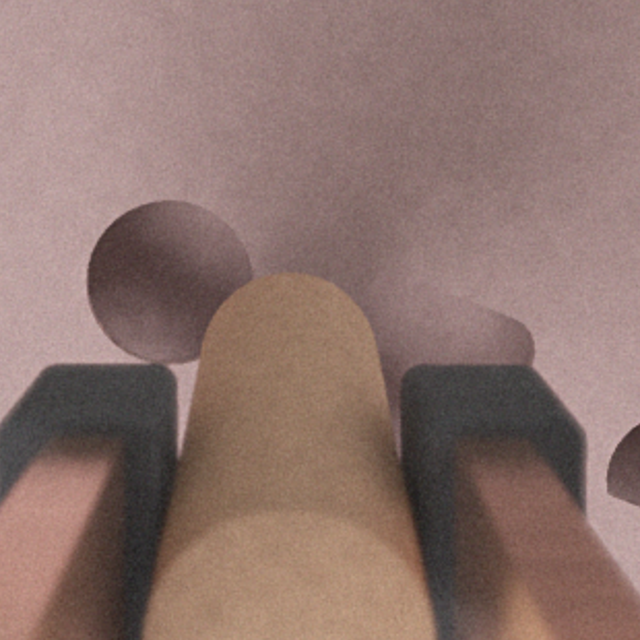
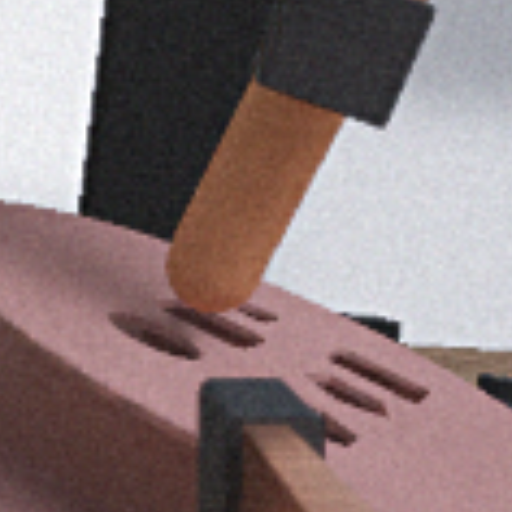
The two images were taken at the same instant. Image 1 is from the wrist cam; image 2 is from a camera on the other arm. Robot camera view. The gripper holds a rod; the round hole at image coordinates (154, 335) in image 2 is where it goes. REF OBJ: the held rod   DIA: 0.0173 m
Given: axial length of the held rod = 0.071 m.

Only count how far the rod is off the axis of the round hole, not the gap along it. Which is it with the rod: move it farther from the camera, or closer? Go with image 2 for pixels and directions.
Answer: Move it closer to the camera, 13 mm.

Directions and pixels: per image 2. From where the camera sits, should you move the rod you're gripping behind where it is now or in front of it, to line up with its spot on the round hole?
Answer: In front

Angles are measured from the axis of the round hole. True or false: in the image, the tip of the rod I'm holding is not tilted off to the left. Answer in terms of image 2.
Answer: False

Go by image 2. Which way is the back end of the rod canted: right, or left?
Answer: It's canted right.

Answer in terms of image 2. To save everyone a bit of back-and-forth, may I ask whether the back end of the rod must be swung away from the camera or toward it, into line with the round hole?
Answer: Away

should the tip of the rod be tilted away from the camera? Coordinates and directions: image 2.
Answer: no

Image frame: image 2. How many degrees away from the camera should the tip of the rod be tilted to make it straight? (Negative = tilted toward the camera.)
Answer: -2°

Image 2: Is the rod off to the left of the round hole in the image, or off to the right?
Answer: It's off to the right.
